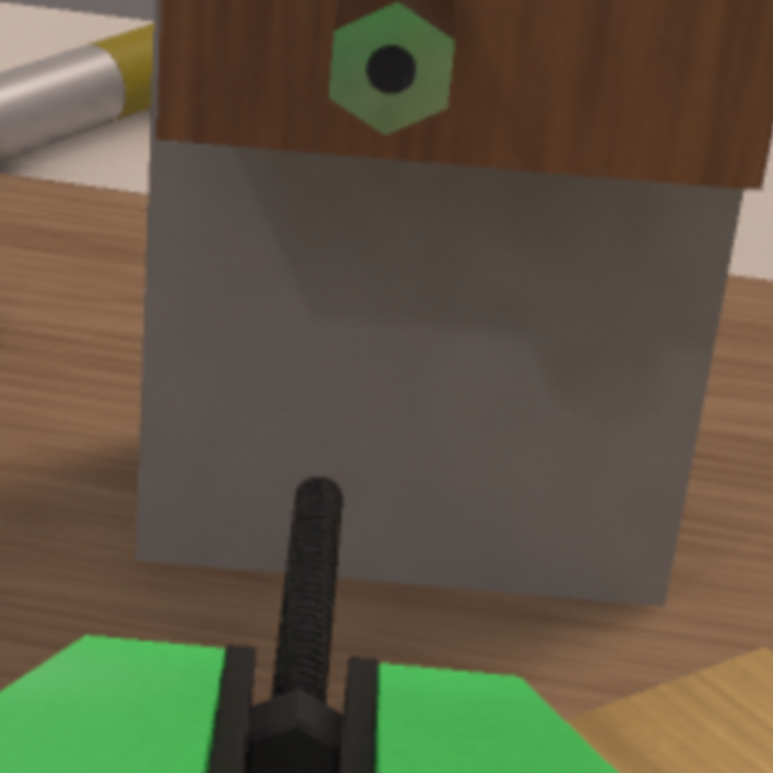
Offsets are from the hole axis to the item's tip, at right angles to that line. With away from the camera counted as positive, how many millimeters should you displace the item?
-17.7 mm

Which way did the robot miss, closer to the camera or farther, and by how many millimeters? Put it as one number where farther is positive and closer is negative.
+17.7 mm

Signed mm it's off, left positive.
2.4 mm

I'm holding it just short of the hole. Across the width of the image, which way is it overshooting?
To the left.
